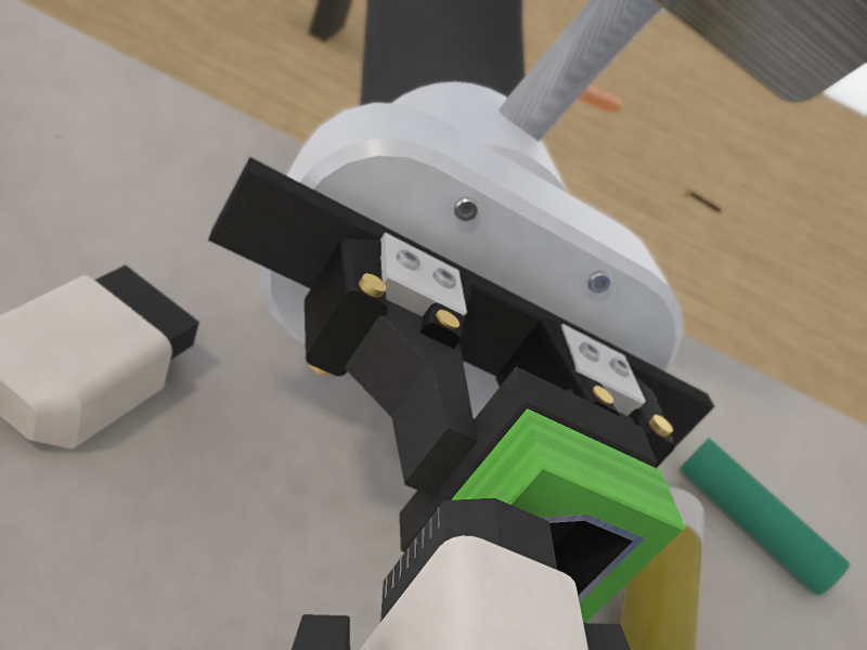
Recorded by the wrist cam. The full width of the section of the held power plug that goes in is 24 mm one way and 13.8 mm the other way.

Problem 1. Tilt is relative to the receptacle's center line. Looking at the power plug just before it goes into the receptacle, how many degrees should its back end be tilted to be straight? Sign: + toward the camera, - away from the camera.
-3°

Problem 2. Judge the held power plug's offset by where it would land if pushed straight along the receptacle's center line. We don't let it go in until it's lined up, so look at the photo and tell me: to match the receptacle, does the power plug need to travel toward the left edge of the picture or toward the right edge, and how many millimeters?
Toward the right edge, 11.1 mm

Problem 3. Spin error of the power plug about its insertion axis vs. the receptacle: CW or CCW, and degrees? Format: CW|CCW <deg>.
CCW 2

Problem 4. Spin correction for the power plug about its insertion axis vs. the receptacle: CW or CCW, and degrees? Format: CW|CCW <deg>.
CW 2

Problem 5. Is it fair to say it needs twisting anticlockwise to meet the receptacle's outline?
No

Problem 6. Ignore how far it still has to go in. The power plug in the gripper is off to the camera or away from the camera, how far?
To the camera, 10.1 mm.

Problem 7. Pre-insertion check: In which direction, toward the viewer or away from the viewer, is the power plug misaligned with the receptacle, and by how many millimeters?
Toward the viewer, 10.1 mm

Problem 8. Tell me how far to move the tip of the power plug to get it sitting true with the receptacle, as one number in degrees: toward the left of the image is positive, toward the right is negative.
3°
